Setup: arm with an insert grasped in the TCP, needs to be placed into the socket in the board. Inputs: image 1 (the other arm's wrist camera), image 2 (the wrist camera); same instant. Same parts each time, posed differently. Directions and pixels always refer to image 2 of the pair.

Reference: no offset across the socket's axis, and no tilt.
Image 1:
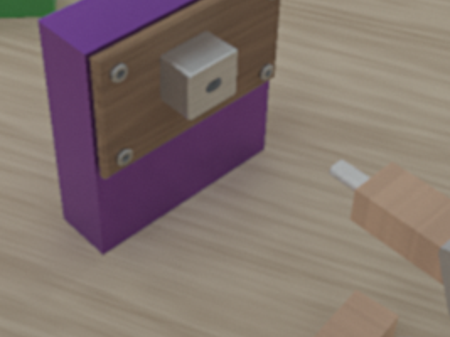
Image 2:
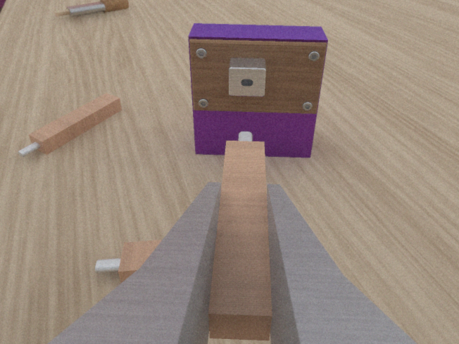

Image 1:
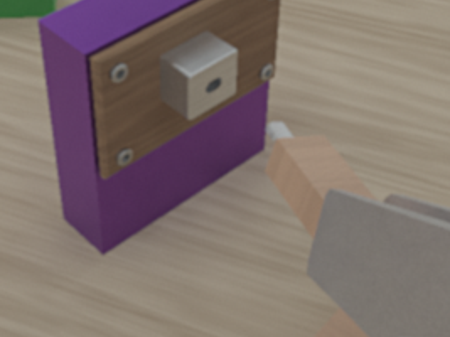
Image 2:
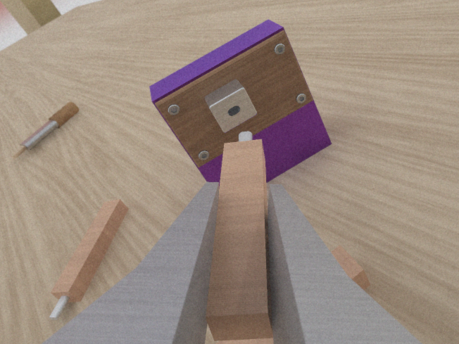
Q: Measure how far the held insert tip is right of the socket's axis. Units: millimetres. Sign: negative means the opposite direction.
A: -1.6
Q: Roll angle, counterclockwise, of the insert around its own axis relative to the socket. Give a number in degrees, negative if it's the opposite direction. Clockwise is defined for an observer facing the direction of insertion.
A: -16
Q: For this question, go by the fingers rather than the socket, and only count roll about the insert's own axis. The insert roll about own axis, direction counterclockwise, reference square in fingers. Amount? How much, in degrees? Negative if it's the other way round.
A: 10
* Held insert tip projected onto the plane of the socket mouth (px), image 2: [230, 110]

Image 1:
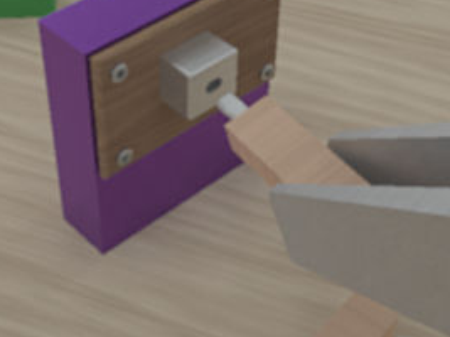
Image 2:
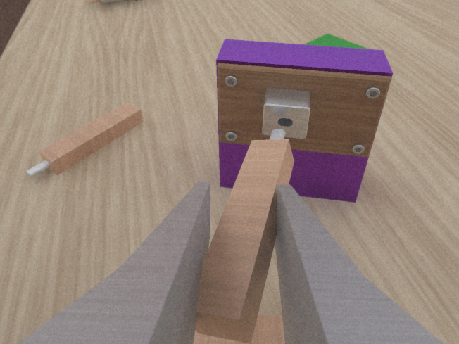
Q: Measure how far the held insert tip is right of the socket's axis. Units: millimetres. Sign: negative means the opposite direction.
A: -2.0
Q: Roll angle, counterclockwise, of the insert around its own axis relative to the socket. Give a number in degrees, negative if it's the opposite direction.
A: 16
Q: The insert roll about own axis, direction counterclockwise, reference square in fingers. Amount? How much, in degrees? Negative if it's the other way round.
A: 16
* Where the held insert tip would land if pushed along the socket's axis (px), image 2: [279, 121]

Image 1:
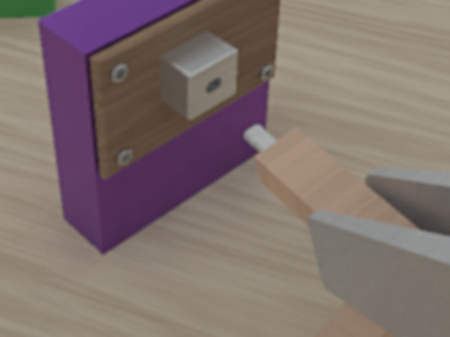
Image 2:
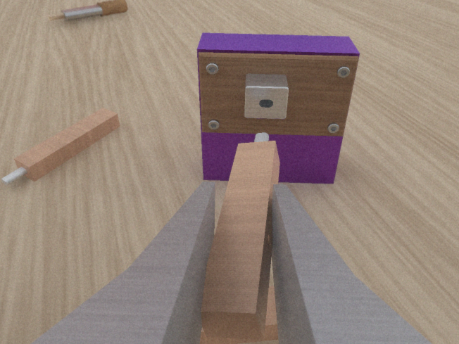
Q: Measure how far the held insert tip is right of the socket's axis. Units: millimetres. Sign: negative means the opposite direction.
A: -2.1
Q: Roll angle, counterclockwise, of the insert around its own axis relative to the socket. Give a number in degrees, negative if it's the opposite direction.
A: 13
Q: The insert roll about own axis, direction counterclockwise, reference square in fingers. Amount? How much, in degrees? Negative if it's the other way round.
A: 13
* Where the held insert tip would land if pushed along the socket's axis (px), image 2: [261, 112]
